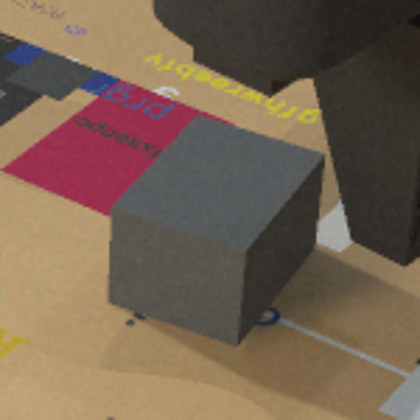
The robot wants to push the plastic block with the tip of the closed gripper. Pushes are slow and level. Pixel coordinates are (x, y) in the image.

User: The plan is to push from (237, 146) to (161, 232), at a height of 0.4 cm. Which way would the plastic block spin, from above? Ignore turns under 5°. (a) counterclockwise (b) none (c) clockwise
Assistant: a
